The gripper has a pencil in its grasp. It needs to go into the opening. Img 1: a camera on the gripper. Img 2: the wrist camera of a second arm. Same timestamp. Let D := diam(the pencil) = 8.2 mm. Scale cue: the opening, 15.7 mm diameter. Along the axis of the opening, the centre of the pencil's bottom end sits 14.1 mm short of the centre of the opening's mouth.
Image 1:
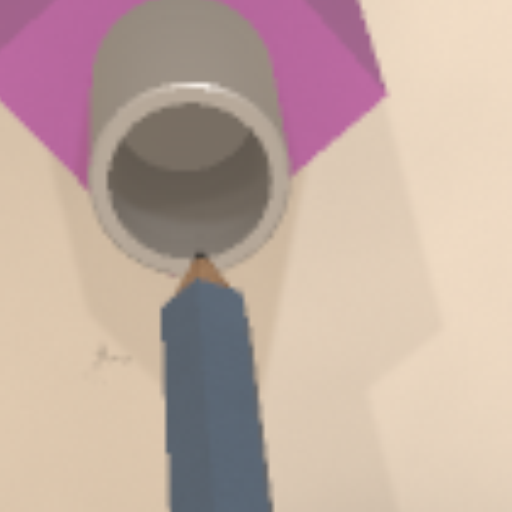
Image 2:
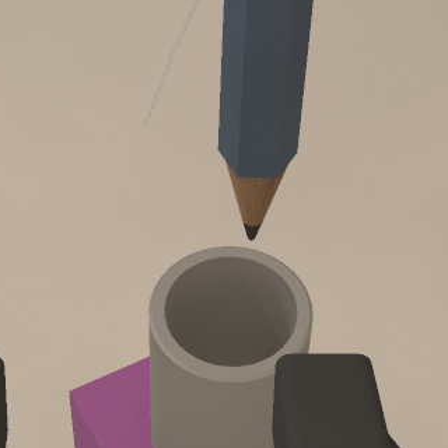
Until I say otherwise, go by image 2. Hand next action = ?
It's lined up and straight, so guide it straight in.
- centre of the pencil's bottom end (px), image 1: (200, 255)
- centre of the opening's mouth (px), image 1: (190, 182)
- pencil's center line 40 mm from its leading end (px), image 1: (217, 455)
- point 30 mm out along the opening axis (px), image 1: (199, 307)
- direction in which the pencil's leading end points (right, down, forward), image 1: [-0.06, -0.52, 0.85]
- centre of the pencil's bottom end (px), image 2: (251, 237)
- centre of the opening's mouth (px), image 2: (230, 310)
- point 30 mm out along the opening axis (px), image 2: (240, 145)
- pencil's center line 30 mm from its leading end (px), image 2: (265, 47)
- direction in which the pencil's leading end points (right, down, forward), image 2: [0.02, 0.59, 0.81]
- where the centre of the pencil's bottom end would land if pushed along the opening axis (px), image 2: (246, 309)
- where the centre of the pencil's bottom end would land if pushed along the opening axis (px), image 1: (196, 199)
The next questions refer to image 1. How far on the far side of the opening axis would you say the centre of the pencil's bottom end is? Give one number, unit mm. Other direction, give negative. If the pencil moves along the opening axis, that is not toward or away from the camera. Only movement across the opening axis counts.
+2
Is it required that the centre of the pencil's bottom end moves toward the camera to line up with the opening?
yes
